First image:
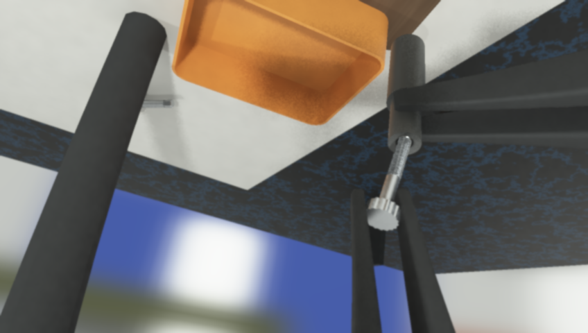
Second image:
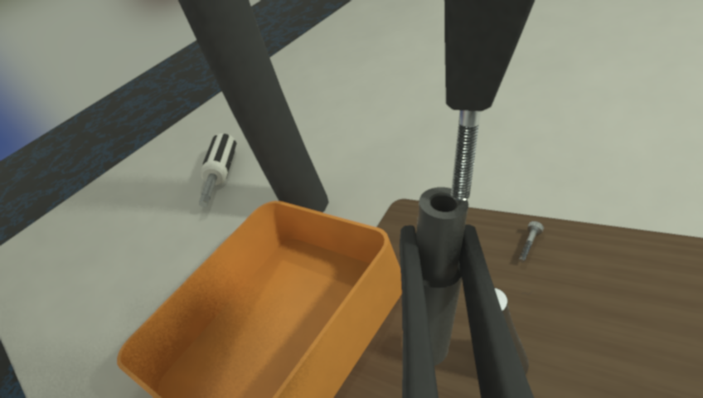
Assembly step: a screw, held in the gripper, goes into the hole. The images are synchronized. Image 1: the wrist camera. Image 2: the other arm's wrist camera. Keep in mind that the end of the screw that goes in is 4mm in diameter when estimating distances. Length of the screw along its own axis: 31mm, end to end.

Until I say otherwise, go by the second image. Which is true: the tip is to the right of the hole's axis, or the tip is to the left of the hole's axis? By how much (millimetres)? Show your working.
Tip at [460, 196], hole at [443, 202]
Gap along the axis ≈ 1.7 mm
Pushed straight in, it lands at [459, 202]
Its miss has a component of 15.3 px right
Scale that way ≈ 4.87 px/mm
Offset = 15.3 / 4.87 = 3.1 mm
Final answer: Right, 3.1 mm
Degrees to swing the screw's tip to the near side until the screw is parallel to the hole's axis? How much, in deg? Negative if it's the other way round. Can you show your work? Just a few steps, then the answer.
Tip at [460, 196]
10 mm back along its center line: [465, 152]
If it were straight, that would be at [466, 156]
The difference has a component of 5.3 px to the far side
At about 2.9 px/mm, that's 5.3 / 2.9 = 1.8 mm
Its back end leans asin(1.8 / 10) = 10° that way, so its tip points to the near side
Final answer: -10
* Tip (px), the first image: [405, 140]
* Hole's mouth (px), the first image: [404, 143]
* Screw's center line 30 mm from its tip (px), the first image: [380, 217]
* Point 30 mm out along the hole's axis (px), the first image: [401, 223]
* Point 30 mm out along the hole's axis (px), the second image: [461, 67]
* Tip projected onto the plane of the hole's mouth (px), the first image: [405, 136]
